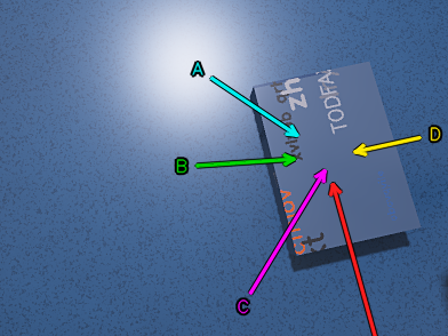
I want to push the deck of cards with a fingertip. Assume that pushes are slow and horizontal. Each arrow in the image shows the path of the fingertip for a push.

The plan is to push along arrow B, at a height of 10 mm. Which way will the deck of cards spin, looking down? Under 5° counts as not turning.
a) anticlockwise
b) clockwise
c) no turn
c

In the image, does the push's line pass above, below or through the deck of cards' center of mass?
Through it

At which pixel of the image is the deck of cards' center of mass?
[329, 157]

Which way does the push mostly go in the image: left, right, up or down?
right
